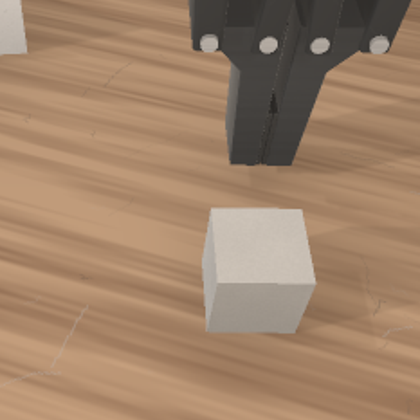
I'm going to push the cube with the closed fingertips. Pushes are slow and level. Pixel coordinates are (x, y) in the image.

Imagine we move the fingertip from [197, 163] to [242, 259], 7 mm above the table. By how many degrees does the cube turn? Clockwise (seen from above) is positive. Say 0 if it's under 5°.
0
